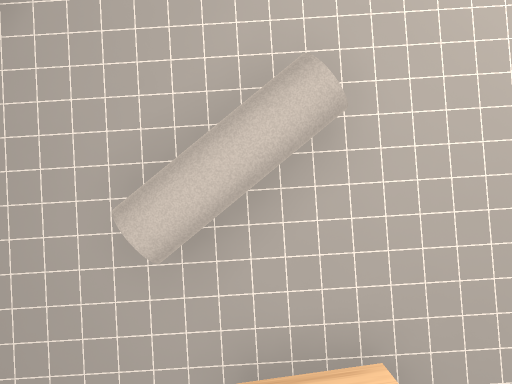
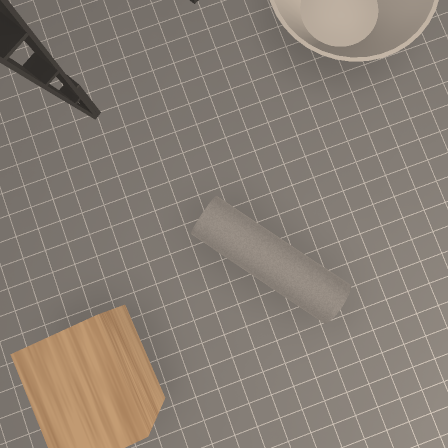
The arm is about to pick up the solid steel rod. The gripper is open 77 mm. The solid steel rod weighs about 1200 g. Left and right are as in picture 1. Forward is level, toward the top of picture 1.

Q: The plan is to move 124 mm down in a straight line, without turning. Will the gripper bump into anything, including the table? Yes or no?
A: No
